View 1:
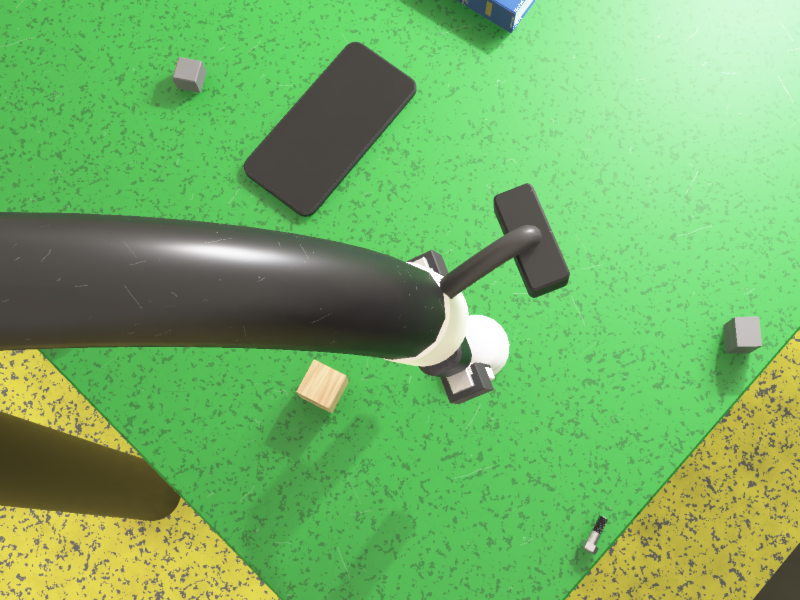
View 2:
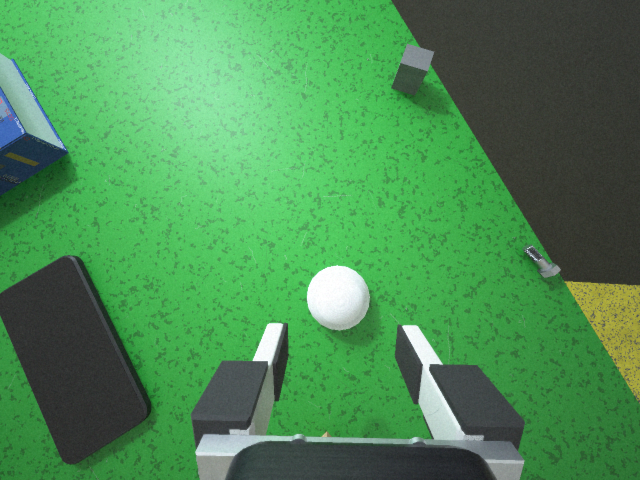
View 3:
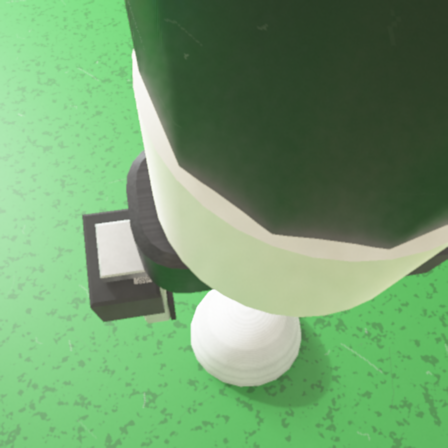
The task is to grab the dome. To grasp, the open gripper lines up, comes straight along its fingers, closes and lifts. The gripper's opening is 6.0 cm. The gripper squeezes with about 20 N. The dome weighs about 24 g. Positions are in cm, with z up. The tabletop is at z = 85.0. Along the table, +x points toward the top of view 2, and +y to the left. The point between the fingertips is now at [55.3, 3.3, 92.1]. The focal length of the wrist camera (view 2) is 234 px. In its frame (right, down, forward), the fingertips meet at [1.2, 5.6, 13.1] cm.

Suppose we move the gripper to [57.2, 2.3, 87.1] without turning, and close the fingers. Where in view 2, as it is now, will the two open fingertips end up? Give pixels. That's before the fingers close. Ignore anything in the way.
[310, 295] and [387, 296]

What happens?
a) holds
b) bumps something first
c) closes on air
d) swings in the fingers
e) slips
e
